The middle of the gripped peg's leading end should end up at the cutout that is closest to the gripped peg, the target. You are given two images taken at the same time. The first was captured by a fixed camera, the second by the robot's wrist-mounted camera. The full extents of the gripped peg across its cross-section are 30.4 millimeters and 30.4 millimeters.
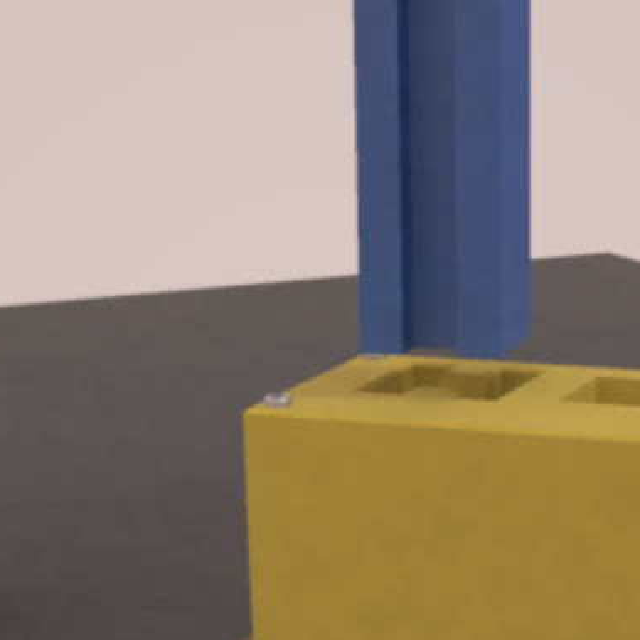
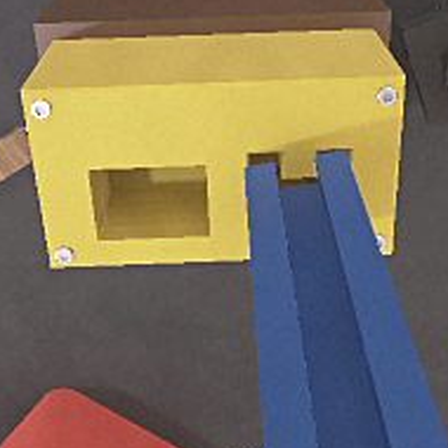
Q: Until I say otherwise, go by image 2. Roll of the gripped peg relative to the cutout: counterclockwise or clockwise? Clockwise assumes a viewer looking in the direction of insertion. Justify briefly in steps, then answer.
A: Across its tip, its midline runs from [252, 211] to [350, 194]
Matched to the cutout, that would run from [251, 205] to [351, 201]
So it's rolled about 9° counterclockwise
Answer: Counterclockwise

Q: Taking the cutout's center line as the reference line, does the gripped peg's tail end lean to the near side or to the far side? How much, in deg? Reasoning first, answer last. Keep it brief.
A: If it were straight, the gripped peg would be seen about 28° from end-on
It's seen about 29° from end-on
Its tail end leans 29 - 28 = 1° to the far side, so its tip points to the near side
Answer: 1° to the far side

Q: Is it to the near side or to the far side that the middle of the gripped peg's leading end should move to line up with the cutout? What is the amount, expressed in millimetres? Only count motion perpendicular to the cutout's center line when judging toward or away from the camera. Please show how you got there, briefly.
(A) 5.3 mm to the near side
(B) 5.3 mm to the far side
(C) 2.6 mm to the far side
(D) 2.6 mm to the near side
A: Image 2: tip at [301, 203], cutout at [299, 198]
Image 1: tip at [446, 343], cutout at [451, 380]
Let g be the gap along the axis, d the offset away from image 2's camera, and s the offset to the right in image 2
s ≈ 0.3 mm
In image 2 it looks 1.6 mm out along the axis: 0.46 g + 0.89 d = 1.6
In image 1 it looks 7.9 mm out along the axis: 0.98 g + 0.2 d + 0.04 s = 7.9
Solving: g = 8.6 mm, d = -2.6 mm
Answer: C

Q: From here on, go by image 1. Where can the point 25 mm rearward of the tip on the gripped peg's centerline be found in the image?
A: [445, 227]

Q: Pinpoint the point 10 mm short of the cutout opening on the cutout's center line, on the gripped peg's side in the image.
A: [450, 335]

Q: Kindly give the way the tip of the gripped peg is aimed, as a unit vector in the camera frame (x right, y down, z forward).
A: [0.02, 0.97, 0.24]

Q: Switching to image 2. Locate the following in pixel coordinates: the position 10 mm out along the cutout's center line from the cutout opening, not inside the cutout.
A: [302, 213]

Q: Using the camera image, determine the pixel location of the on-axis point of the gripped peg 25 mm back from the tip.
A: [310, 245]

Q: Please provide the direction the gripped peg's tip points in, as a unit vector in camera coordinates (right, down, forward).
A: [-0.03, -0.50, 0.86]

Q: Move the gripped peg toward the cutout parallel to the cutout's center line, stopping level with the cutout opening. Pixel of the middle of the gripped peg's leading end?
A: [298, 190]

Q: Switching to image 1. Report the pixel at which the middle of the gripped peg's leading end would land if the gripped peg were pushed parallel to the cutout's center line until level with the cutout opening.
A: [447, 383]

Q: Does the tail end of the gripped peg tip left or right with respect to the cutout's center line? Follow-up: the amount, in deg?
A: 0°

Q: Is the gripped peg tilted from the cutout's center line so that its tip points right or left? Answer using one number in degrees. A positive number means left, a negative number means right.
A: 0
